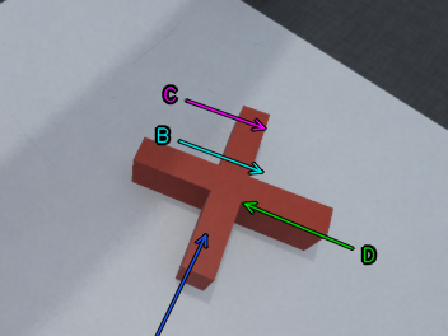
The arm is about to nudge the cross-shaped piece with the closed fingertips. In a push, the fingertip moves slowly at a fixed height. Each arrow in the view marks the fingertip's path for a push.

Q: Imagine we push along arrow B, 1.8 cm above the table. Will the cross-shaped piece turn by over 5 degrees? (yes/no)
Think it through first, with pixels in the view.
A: The push goes from (179, 141) to (261, 171).
In the view, it goes mostly right.
The center of mass is at (224, 193).
The push's line passes above the center of mass.
Pushing right, above the center of mass, turns it clockwise.
Answer: yes
